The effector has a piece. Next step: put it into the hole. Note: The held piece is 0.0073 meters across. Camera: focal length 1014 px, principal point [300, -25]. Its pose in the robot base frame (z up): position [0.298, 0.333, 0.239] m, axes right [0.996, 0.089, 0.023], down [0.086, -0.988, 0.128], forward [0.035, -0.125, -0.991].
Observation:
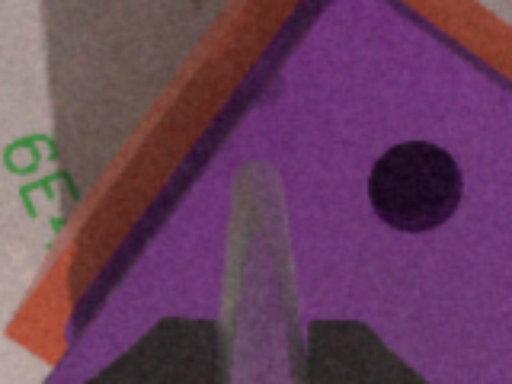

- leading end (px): [257, 184]
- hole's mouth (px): [415, 187]
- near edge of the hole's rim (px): [407, 141]
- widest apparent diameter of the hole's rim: 96 px
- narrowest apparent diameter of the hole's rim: 92 px
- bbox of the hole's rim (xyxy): [367, 140, 463, 233]
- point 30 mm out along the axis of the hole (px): [448, 268]
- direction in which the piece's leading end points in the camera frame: [-0.05, -0.01, 1.00]
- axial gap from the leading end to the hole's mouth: 7.1 mm
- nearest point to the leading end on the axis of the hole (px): [422, 203]
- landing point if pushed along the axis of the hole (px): [258, 168]

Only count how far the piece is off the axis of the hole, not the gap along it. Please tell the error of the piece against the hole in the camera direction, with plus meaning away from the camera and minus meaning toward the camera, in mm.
-7.3 mm

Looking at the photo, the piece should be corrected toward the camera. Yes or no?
No

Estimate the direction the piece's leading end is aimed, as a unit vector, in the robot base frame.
[-0.01, -0.12, -0.99]

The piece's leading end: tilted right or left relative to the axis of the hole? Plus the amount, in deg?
3° left

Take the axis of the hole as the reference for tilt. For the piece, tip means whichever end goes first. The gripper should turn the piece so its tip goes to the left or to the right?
So the tip goes to the right.

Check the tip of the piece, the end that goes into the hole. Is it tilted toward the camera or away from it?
Away from it

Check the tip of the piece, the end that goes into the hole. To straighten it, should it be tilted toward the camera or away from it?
Toward the camera

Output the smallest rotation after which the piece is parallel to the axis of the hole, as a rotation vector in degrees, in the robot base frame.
[7, -1, 0]
